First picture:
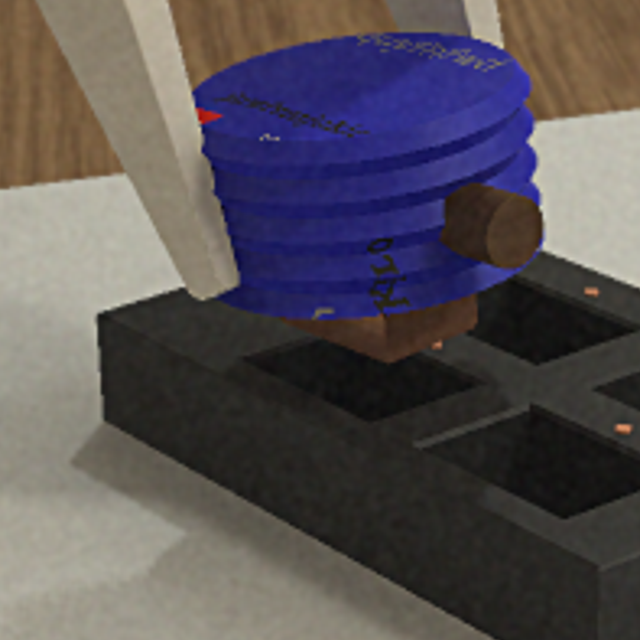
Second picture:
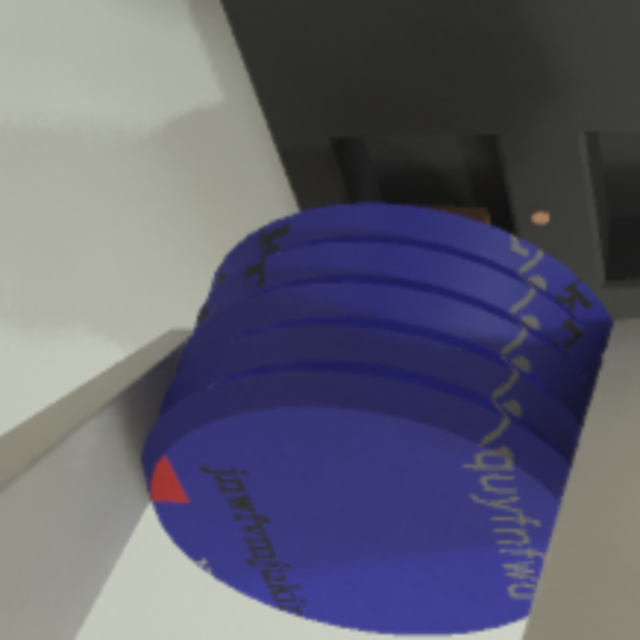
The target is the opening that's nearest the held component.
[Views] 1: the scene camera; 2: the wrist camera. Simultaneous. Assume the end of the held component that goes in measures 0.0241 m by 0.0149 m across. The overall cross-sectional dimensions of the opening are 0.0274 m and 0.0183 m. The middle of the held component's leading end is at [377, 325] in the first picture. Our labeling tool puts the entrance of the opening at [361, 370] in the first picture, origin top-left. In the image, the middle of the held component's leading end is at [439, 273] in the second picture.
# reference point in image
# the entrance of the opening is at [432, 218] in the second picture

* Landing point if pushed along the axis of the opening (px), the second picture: [446, 227]
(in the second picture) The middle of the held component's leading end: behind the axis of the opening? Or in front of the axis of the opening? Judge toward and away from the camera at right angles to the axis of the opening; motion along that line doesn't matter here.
Behind
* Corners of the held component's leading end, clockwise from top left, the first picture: [283, 322], [366, 289], [473, 328], [388, 363]
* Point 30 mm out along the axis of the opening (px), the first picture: [356, 154]
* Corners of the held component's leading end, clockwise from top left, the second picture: [358, 203], [487, 207], [512, 336], [395, 332]
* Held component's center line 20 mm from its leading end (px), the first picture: [360, 181]
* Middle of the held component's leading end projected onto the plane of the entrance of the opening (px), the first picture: [378, 371]
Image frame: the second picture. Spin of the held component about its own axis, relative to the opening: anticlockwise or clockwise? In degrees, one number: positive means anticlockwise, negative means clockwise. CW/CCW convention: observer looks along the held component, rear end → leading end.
0
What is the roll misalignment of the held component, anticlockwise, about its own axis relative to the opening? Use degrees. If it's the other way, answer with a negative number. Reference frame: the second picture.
0
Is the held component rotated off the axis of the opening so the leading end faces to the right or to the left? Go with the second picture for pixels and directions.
Right
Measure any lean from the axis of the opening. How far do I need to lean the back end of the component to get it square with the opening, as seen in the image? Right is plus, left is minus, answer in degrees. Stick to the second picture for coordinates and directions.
5°
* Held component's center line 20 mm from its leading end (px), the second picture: [399, 420]
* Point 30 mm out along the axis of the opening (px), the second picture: [393, 446]
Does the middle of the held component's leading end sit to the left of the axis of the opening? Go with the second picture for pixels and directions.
No
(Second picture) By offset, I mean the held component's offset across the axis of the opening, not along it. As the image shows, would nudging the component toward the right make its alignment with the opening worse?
Yes
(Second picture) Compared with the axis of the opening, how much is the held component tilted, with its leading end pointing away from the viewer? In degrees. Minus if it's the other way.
2
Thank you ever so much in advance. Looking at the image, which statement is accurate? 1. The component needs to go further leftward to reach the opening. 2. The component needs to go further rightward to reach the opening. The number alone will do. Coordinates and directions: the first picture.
1
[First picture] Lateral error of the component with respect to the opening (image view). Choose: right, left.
Right
